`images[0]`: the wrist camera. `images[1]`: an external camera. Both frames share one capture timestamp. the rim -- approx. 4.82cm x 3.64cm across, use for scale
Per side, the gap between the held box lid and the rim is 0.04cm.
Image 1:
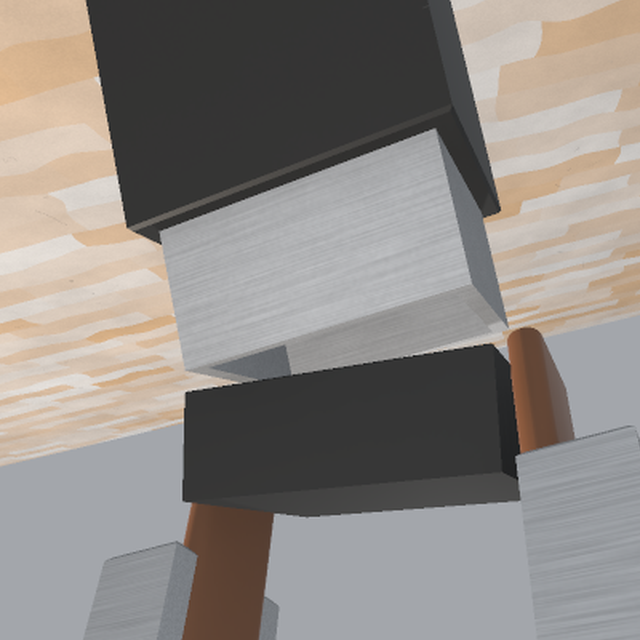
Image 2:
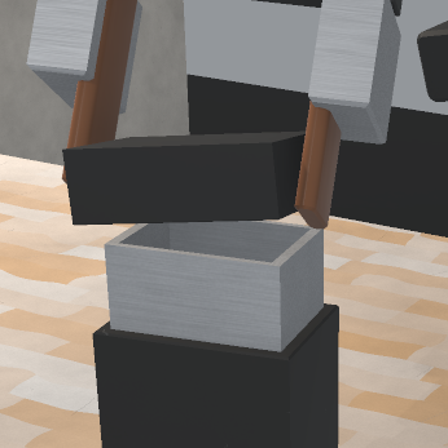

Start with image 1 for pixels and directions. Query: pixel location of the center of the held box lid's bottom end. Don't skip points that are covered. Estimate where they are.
(378, 398)
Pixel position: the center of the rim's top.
(361, 348)
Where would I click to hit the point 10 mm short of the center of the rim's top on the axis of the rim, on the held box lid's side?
(372, 403)
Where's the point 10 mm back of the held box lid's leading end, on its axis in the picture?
(380, 451)
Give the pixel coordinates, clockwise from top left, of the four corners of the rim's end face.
(185, 370), (471, 283), (509, 329), (286, 392)
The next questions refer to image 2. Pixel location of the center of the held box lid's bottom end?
(204, 212)
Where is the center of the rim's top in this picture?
(217, 235)
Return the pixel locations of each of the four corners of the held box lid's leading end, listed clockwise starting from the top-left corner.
(72, 225), (138, 205), (323, 200), (279, 220)
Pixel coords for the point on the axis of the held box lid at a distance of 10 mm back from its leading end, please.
(199, 174)
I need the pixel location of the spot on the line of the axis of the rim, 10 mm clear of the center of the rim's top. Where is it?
(216, 199)
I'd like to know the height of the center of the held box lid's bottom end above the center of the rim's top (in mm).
8
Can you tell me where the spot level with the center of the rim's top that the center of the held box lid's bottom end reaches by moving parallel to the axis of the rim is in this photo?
(205, 242)
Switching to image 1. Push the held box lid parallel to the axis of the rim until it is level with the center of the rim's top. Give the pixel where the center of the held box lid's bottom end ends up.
(369, 355)
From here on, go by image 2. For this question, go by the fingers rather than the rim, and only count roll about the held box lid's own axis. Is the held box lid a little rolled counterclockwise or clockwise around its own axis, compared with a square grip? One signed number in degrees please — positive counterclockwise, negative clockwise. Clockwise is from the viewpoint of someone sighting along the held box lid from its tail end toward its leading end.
-2
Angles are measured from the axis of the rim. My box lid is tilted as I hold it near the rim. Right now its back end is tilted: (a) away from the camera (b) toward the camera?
a
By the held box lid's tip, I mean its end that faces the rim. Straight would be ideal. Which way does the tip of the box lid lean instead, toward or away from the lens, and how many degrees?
Toward the lens, 10°
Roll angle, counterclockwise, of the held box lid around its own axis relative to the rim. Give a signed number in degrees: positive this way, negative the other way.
3
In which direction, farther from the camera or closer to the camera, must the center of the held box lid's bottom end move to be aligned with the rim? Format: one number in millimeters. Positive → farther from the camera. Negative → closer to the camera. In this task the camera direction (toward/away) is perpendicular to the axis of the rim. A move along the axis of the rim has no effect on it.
6
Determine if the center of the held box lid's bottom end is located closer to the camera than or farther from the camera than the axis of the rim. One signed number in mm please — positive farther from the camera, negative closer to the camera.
-6
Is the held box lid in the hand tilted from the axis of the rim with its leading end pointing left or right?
Right
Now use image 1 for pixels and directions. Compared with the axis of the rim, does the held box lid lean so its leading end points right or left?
Right
